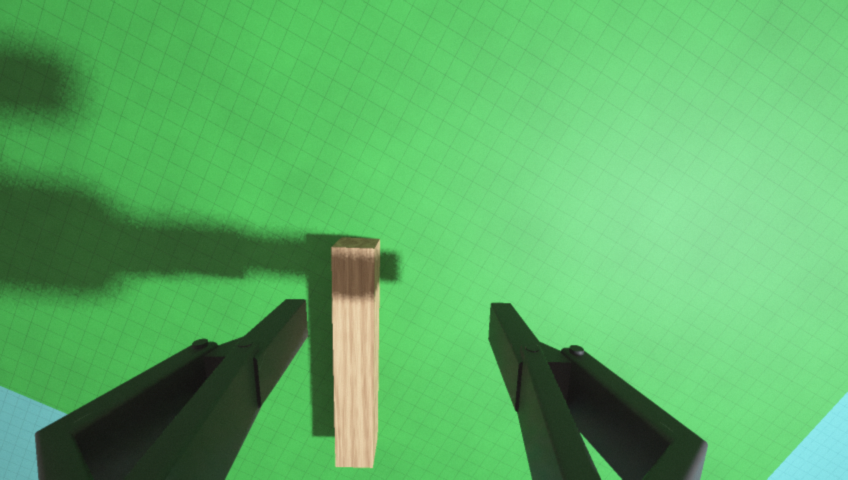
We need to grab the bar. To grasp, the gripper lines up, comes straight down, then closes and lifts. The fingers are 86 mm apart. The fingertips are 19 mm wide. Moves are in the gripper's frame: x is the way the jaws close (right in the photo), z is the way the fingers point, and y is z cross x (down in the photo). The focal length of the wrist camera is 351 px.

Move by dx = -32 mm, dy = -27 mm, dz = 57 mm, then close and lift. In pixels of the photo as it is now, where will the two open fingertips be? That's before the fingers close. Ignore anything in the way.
(282, 235) and (423, 238)

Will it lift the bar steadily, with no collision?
Yes
